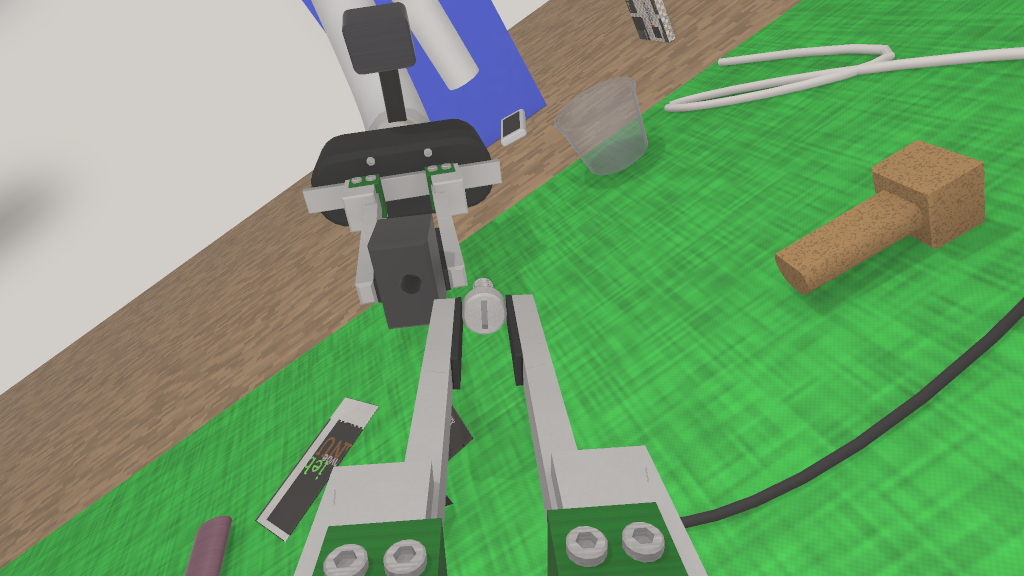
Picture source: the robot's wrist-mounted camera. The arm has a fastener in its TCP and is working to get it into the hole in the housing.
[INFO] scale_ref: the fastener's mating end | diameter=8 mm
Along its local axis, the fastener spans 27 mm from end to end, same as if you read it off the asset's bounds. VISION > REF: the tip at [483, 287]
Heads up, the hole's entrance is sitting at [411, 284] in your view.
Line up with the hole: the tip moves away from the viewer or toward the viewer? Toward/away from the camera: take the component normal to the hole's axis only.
away

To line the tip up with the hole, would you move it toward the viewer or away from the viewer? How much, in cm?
0.59 cm away

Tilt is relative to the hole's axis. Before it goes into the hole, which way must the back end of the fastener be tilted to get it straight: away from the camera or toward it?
The back end must be tilted 10° away from the camera.

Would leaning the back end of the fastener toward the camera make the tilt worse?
Yes
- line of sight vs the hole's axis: 31 degrees
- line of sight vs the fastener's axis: 20 degrees
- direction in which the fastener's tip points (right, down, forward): [-0.07, -0.35, 0.93]
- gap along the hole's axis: 0.70 cm
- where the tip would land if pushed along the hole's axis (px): [482, 278]
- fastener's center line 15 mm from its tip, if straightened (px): [483, 308]
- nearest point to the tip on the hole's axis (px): [409, 293]
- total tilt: 10 degrees
